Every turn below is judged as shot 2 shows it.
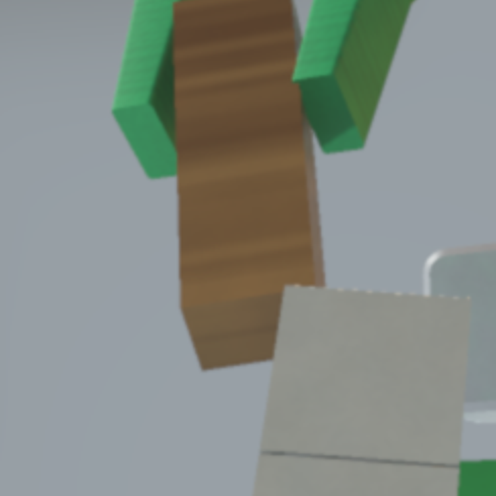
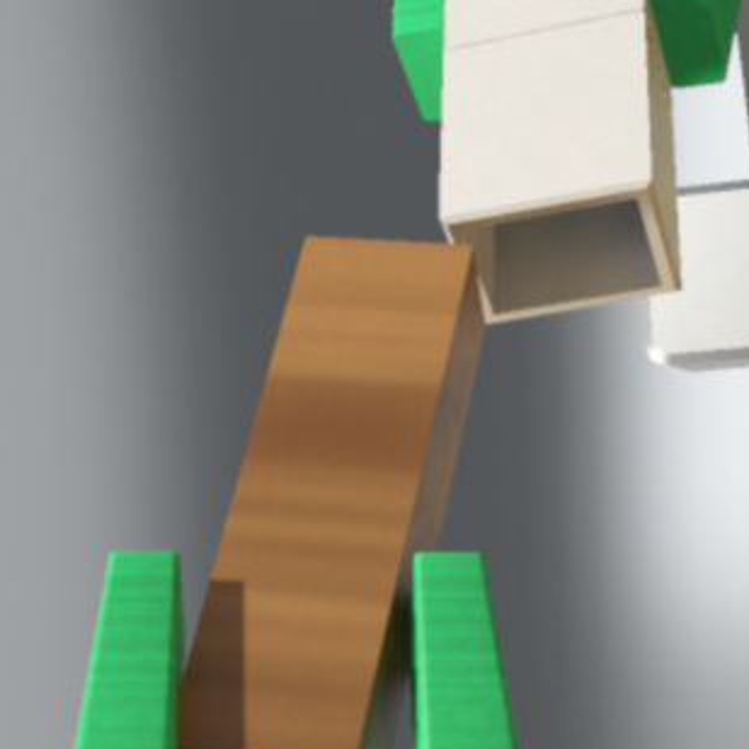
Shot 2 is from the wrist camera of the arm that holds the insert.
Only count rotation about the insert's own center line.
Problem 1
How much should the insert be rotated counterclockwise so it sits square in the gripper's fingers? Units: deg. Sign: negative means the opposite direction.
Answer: -10

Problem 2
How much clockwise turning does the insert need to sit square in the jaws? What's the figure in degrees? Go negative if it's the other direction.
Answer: 10
